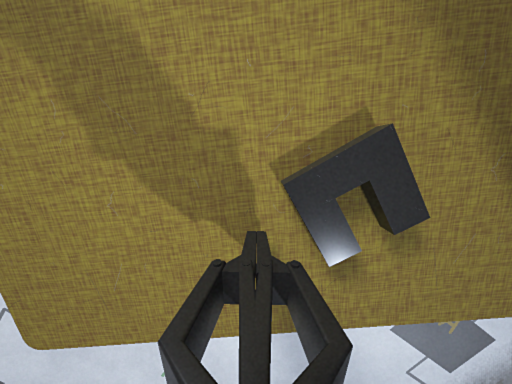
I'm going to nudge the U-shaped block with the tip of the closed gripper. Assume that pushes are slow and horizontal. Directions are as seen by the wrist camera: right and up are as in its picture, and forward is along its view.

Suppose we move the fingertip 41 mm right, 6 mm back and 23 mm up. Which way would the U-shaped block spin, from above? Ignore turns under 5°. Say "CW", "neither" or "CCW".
neither
